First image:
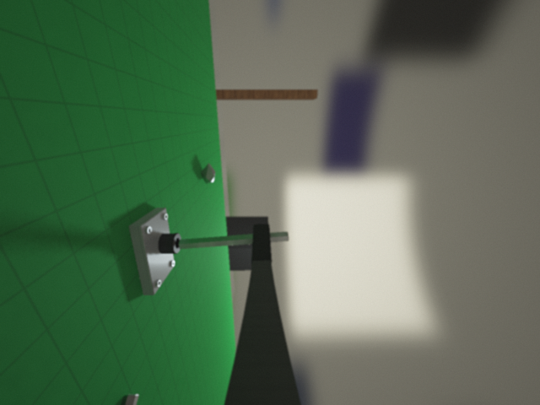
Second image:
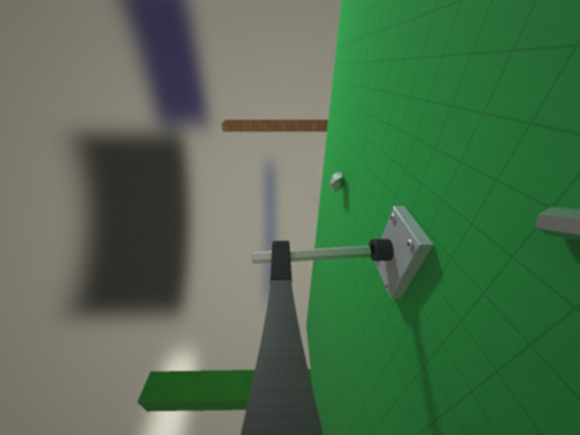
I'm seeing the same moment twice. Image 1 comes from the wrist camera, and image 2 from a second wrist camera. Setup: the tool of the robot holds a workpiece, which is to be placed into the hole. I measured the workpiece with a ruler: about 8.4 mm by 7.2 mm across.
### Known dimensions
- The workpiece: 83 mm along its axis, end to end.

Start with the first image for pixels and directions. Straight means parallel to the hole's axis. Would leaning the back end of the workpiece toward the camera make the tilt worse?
Yes
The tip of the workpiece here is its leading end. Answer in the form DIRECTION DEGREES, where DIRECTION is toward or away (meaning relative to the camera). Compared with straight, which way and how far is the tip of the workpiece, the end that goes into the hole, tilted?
away 2
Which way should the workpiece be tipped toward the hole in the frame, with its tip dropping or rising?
rising
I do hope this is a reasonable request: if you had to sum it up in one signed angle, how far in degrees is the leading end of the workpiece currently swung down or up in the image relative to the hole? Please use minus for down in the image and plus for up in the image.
-4°
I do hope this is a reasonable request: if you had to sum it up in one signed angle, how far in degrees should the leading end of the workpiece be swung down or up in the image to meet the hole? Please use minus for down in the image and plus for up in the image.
+4°
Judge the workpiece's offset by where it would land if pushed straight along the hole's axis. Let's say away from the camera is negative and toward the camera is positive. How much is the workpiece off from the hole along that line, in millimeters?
+1 mm
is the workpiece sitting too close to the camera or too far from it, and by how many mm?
too close to the camera, 1 mm
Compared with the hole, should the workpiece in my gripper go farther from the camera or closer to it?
It should go farther from the camera.
